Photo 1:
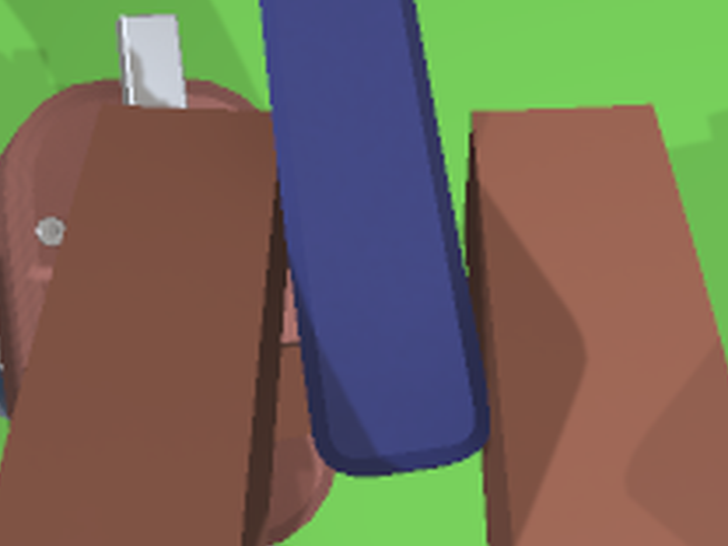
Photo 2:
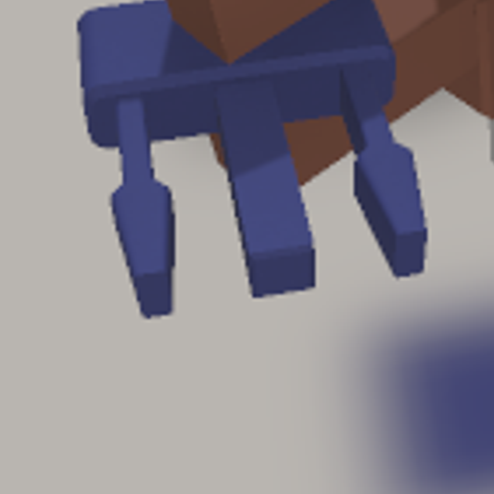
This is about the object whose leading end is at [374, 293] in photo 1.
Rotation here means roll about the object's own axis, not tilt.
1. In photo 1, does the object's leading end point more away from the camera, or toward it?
away

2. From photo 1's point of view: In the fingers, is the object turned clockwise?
no
